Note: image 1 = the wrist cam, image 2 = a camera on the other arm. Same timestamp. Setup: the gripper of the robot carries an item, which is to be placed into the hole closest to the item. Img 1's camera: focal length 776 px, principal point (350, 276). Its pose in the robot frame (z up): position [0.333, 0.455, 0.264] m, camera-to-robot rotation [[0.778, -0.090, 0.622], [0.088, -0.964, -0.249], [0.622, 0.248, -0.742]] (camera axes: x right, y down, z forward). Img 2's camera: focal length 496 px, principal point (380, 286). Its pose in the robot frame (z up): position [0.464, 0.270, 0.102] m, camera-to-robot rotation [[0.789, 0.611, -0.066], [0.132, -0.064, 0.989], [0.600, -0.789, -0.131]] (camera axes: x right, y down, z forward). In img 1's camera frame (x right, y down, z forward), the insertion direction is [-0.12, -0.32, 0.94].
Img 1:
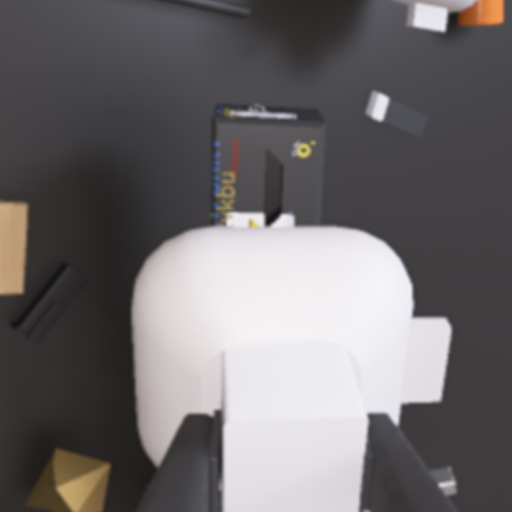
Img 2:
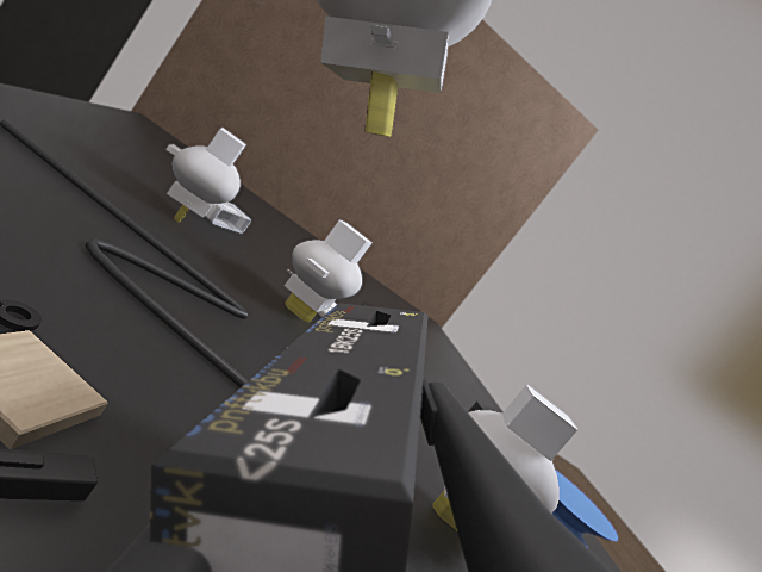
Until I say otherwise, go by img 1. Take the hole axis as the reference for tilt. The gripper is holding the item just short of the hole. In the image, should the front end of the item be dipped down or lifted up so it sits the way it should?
down
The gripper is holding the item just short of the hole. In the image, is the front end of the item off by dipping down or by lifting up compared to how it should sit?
up
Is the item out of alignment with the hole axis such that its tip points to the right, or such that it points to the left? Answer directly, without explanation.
Left
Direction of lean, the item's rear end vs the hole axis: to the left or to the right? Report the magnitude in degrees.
3.2° right
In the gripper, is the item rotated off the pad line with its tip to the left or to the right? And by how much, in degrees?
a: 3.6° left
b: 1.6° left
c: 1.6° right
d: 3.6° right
a
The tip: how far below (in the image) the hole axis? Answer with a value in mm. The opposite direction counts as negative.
+5.4
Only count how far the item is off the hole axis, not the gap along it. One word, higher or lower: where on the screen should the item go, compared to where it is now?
higher
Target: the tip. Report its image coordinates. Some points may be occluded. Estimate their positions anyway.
(258, 266)
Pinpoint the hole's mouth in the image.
(273, 191)
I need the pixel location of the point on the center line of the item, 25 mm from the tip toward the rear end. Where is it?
(267, 319)
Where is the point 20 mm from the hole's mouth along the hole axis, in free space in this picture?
(275, 207)
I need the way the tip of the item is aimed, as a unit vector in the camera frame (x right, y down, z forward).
[-0.17, -0.44, 0.88]
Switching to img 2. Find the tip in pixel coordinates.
(379, 134)
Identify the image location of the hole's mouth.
(380, 319)
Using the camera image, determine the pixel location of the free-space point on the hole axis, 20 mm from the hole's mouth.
(386, 254)
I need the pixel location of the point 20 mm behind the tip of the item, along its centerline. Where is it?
(389, 57)
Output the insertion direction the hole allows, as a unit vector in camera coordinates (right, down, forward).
[-0.09, 0.99, 0.14]
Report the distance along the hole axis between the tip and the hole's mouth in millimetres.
53.6 mm
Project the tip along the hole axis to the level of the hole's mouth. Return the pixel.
(363, 321)
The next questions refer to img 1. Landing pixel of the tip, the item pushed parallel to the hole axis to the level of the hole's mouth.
(257, 209)
